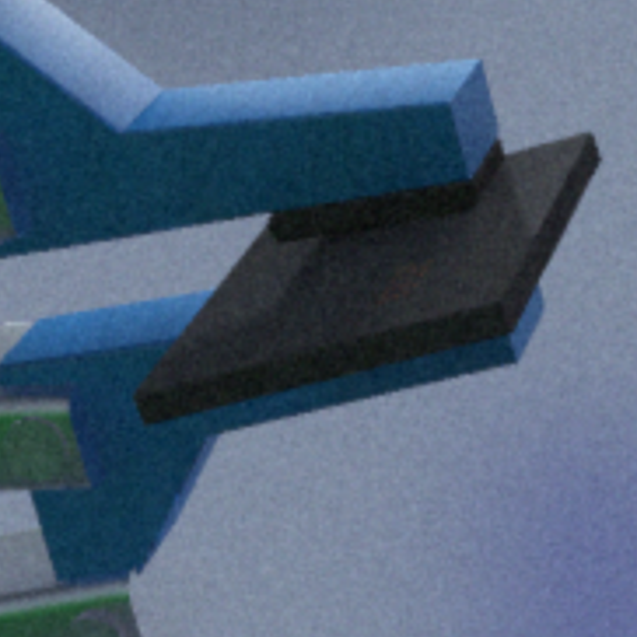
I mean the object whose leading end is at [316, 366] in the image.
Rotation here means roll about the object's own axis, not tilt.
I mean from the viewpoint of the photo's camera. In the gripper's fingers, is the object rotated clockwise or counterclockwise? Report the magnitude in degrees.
Counterclockwise, 5°

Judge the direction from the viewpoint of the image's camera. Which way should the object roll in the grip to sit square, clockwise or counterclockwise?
Clockwise
